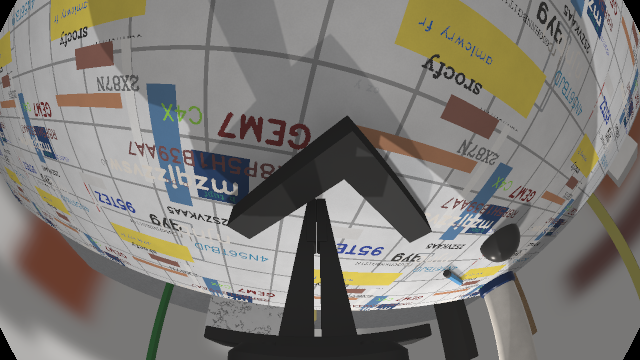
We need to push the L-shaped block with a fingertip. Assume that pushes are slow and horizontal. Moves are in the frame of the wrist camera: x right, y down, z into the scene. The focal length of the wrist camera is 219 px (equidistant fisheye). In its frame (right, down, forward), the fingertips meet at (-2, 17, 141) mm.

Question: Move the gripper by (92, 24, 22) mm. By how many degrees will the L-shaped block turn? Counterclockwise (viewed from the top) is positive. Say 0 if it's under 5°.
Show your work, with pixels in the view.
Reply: The push goes from (316, 205) to (428, 229).
In the view, it goes mostly right.
The center of mass is at (340, 194).
The push's line passes below the center of mass.
Pushing right, below the center of mass, turns it counterclockwise.
Answer: 11
